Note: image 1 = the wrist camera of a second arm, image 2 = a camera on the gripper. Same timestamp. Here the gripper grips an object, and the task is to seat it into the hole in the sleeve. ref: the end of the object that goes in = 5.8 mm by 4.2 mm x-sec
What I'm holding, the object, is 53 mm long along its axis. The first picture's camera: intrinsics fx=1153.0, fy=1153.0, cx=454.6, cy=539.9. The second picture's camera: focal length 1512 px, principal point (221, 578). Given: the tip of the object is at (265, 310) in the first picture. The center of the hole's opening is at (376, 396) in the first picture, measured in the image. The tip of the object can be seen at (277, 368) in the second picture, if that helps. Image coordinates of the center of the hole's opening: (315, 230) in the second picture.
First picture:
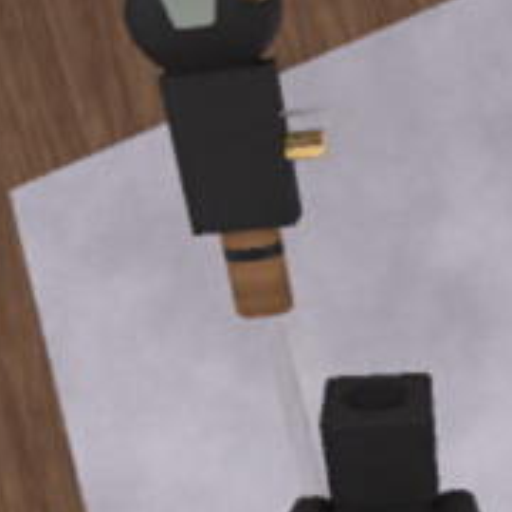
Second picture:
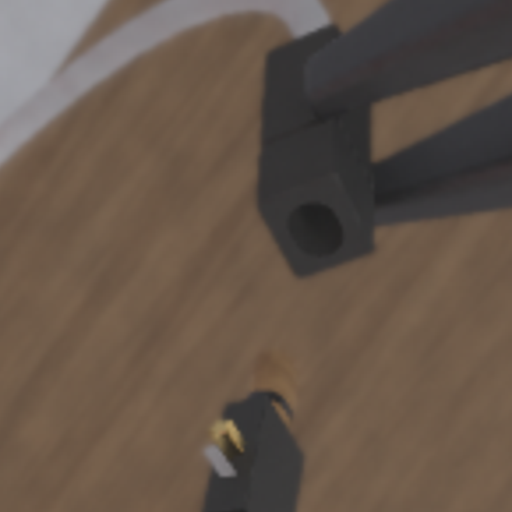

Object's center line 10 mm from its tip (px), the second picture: (263, 441)
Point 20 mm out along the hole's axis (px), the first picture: (353, 194)
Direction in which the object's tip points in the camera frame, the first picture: [0.11, 0.85, 0.51]
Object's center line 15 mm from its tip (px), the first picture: (234, 154)
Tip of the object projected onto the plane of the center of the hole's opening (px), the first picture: (273, 352)
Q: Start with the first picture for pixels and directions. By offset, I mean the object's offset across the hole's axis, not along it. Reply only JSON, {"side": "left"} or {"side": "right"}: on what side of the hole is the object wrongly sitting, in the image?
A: {"side": "left"}
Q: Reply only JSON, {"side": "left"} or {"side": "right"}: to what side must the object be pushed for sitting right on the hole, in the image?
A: {"side": "right"}
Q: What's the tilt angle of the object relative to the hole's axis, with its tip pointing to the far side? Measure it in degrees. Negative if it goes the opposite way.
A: -9
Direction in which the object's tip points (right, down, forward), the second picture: [0.16, -0.82, 0.55]
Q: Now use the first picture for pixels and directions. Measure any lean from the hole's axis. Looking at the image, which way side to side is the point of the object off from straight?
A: Right
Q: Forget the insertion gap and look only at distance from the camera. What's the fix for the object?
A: Move it toward the camera.
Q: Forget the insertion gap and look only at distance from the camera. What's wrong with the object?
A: Too far from the camera.
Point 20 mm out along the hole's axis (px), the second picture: (313, 364)
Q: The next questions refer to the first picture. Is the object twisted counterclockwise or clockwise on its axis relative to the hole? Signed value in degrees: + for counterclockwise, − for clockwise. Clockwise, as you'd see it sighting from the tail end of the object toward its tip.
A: -1
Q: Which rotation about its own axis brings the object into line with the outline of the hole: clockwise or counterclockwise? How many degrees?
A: Counterclockwise, 1°
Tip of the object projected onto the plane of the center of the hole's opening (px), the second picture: (279, 337)
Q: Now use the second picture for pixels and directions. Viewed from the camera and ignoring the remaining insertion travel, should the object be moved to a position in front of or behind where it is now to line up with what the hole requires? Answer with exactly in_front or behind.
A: in_front
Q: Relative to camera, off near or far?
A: Far
